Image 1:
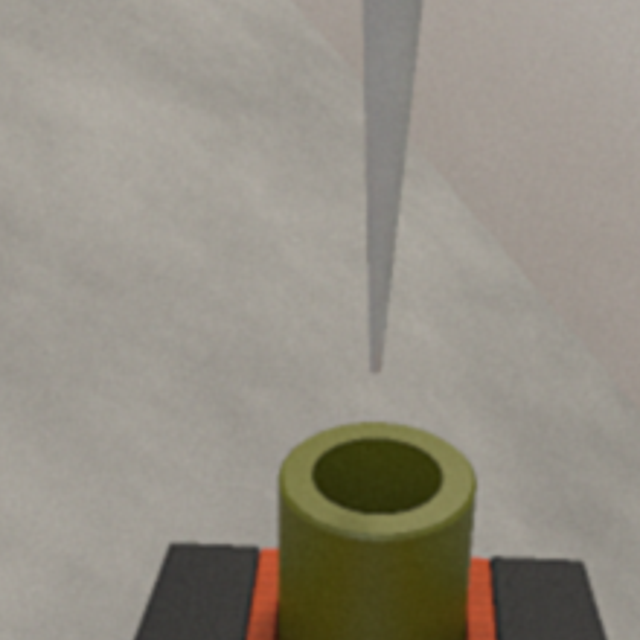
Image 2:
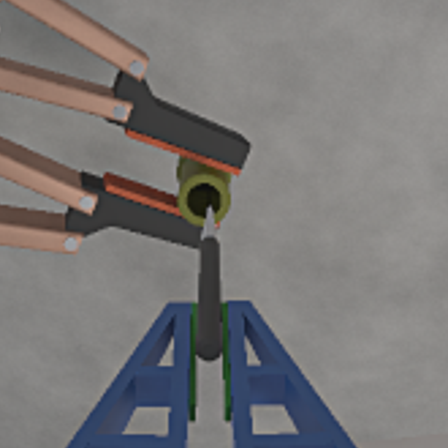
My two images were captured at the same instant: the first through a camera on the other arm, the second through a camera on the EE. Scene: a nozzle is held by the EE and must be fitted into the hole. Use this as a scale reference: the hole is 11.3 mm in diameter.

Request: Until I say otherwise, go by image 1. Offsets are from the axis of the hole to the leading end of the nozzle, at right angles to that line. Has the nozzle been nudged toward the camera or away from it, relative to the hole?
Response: Away from it
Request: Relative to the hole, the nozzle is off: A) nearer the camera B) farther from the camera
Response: B
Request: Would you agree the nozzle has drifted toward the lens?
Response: No
